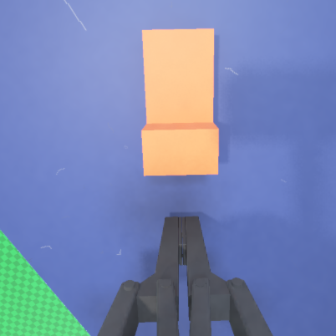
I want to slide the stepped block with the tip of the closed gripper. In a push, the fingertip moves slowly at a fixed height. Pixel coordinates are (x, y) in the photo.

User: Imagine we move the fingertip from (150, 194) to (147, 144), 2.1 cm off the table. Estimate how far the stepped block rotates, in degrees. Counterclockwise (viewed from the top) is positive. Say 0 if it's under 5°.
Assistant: -8
